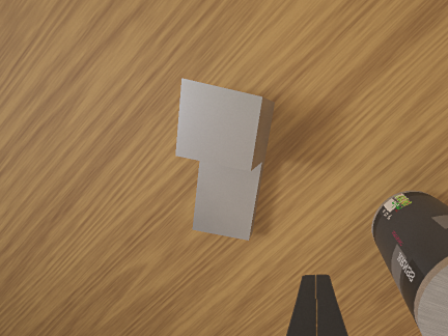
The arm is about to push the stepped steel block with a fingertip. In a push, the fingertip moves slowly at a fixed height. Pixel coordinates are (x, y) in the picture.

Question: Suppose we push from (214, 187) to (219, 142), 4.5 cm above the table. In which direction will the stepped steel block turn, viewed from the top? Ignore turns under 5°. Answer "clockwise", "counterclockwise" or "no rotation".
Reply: no rotation
